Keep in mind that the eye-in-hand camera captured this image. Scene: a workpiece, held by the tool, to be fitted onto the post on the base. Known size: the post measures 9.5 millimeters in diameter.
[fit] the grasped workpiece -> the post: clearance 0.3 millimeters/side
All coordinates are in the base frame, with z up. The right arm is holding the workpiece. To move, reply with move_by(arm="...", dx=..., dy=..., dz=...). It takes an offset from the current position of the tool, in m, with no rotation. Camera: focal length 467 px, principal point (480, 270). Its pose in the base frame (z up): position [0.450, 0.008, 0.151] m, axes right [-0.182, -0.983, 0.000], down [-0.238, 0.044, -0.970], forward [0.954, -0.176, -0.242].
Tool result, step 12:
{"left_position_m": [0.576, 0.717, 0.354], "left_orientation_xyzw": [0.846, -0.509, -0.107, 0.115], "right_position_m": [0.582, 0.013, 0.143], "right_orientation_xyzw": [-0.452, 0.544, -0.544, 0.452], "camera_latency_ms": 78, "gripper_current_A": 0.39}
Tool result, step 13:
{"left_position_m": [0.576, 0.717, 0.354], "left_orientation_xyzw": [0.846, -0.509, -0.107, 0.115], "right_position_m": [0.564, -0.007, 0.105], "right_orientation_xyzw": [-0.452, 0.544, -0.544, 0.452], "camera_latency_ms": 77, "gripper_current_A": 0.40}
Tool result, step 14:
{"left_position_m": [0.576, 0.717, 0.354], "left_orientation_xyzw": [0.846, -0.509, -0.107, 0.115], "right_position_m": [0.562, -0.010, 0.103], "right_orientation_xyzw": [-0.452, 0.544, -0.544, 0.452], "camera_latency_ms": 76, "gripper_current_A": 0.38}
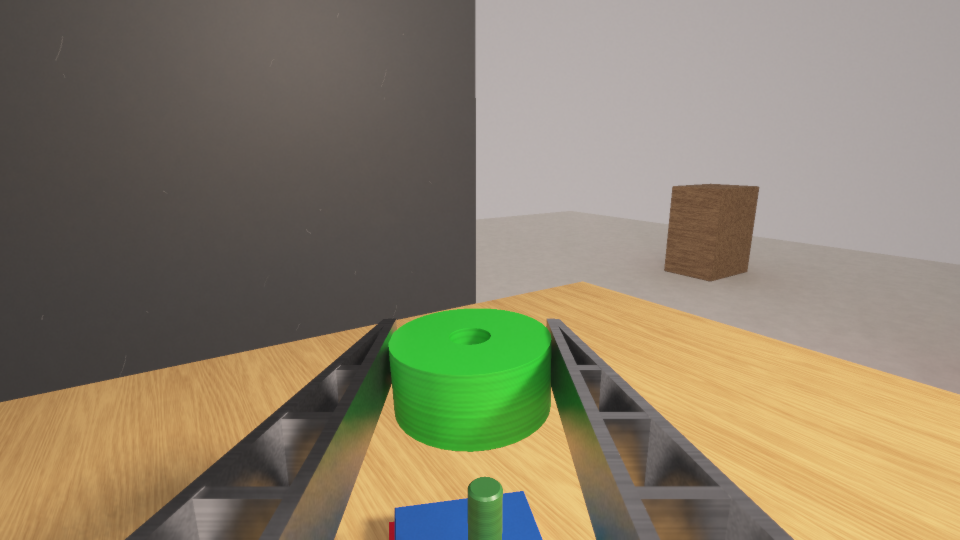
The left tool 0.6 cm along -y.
move_by(arm="left", dx=0.000, dy=-0.006, dz=0.000)
